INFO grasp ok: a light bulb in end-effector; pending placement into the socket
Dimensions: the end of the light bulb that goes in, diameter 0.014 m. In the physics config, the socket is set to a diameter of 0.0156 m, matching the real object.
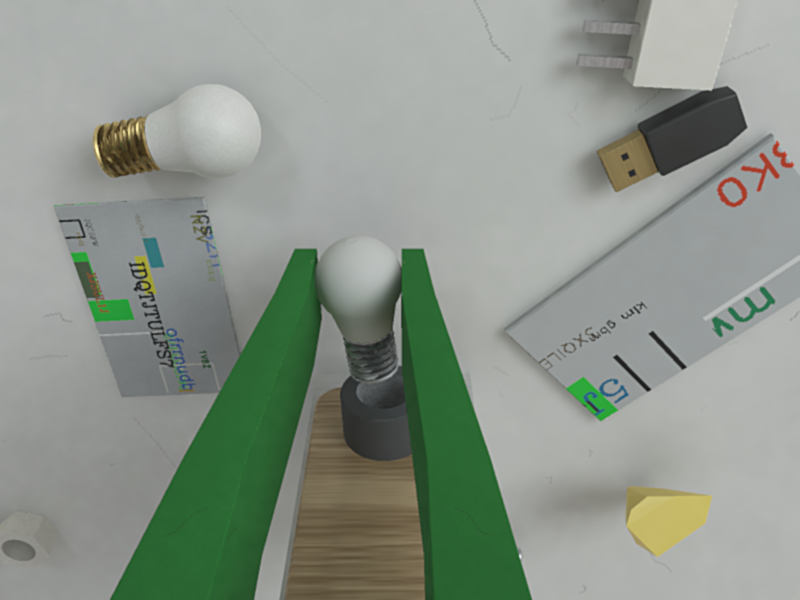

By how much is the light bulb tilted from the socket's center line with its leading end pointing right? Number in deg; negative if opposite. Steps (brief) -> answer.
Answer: Leading end at [374, 368]
30 mm back along its center line: [358, 275]
If it were straight, that would be at [369, 274]
The difference has a component of 11.2 px left
At about 3.96 px/mm, that's 11.2 / 3.96 = 2.8 mm
Its rear end leans asin(2.8 / 30) = 5° that way, so its leading end points right
Answer: 5
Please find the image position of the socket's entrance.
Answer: [384, 390]
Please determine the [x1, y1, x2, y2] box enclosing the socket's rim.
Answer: [356, 373, 411, 408]
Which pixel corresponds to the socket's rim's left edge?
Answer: [356, 391]
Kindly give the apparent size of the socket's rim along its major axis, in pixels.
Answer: 55
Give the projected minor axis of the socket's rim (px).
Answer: 35
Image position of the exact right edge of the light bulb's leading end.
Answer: [398, 365]
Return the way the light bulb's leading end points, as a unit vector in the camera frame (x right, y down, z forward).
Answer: [0.12, 0.84, 0.53]
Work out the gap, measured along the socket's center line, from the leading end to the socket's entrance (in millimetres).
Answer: 7.5
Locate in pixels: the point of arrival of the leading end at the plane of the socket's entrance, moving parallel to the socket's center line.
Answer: [375, 390]
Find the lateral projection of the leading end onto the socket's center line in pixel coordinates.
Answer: [383, 369]
